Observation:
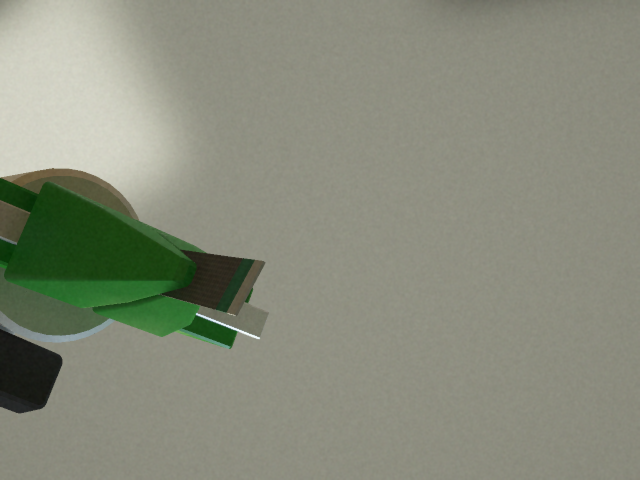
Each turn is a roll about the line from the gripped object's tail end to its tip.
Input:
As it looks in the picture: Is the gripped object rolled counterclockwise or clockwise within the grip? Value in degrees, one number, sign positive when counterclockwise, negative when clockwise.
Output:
-8
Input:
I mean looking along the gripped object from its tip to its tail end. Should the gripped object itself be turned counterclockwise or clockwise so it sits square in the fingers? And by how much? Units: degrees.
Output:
8 deg counterclockwise
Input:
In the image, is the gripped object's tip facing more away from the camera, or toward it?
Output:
toward
